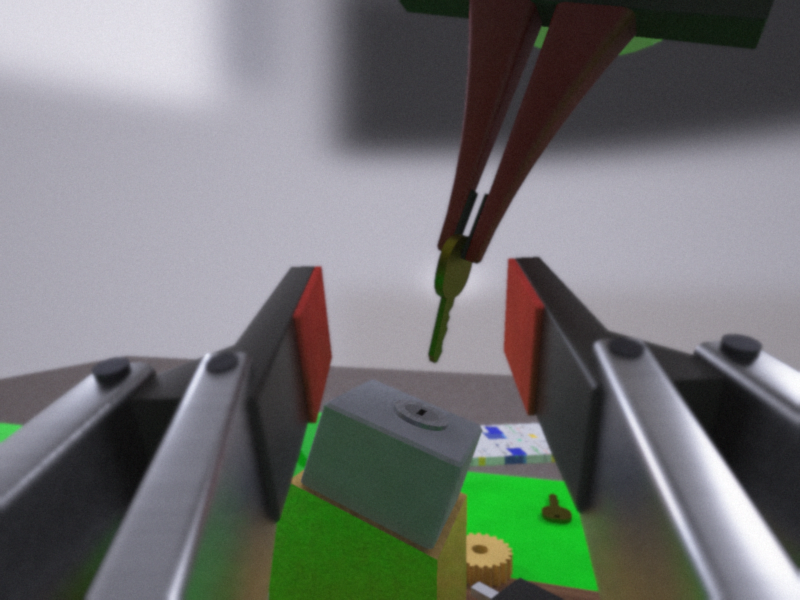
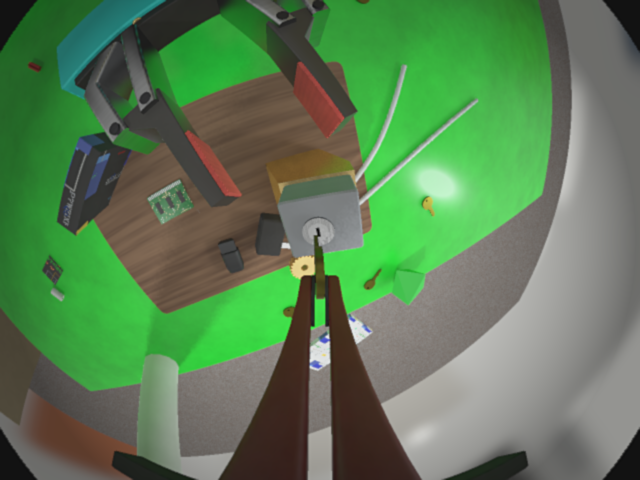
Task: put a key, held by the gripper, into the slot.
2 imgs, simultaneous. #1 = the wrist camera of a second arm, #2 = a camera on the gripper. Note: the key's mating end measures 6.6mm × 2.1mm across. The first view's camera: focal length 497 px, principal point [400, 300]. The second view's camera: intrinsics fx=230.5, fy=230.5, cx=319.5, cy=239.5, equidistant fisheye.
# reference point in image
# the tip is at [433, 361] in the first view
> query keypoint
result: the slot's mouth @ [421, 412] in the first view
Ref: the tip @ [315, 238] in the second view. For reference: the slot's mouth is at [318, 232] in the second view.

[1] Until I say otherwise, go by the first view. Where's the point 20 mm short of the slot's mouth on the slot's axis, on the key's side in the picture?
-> [439, 359]
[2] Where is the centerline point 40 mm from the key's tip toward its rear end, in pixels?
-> [460, 241]
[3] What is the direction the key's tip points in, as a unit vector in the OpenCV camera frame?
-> [-0.19, 0.95, 0.25]
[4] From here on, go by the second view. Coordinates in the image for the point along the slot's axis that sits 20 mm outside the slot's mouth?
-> [318, 251]
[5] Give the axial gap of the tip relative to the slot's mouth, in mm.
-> 21 mm
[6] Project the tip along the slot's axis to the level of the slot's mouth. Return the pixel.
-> [315, 219]
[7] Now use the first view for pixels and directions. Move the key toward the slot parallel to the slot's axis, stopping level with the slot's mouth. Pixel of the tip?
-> [413, 419]
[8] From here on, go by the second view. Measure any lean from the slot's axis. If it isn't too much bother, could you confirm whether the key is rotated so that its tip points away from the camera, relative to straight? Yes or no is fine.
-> Yes
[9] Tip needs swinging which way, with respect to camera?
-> Toward the camera.
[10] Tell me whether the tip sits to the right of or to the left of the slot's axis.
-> left
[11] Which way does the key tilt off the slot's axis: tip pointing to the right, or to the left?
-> left
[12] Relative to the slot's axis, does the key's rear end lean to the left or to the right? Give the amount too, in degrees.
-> right, 3°
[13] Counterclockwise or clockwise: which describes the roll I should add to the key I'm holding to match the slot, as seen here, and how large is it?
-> Counterclockwise, 10°.
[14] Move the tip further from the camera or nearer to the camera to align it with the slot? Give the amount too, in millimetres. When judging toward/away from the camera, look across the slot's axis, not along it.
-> further, 9 mm
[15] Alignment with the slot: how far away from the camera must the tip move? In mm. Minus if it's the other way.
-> 9
